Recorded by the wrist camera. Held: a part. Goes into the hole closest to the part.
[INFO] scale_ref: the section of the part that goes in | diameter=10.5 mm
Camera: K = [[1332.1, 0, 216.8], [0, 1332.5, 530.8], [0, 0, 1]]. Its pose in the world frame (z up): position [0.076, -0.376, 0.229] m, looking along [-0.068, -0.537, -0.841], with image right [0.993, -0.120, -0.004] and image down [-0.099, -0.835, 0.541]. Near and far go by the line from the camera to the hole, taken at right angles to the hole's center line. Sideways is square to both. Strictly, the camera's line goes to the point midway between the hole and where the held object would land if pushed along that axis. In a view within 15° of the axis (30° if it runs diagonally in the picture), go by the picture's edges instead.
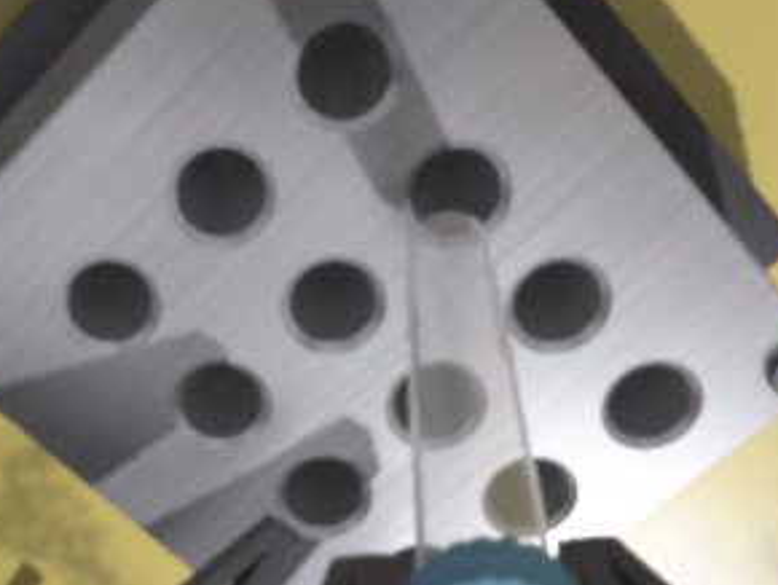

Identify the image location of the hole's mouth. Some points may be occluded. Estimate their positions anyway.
(456, 195)
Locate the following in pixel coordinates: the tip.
(447, 250)
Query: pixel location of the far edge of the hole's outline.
(473, 235)
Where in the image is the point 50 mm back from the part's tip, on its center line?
(471, 456)
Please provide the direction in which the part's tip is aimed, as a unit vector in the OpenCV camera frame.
[0.10, -0.54, 0.83]
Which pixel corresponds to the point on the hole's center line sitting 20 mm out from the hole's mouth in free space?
(483, 255)
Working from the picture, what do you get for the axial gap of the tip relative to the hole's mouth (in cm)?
0.7 cm
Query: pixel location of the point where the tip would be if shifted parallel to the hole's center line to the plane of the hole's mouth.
(439, 230)
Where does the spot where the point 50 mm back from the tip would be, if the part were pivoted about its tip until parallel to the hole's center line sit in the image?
(527, 455)
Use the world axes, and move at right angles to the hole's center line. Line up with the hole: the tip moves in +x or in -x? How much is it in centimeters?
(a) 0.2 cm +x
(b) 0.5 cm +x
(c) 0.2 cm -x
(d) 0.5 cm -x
a
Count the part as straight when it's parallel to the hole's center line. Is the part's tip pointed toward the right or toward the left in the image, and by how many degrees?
Toward the right, 5.2°
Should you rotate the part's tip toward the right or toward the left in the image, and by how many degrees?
Toward the left, 5.2°
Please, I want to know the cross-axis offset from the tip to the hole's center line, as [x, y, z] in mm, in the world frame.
[2.3, 4.1, 0.0]
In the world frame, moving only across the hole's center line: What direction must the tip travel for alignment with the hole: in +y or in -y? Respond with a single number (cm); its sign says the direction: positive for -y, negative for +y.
-0.4
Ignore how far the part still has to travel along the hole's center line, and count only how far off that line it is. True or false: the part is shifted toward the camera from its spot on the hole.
False
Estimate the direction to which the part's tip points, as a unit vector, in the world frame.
[0.10, -0.01, -1.00]
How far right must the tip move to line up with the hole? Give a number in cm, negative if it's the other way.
+0.4
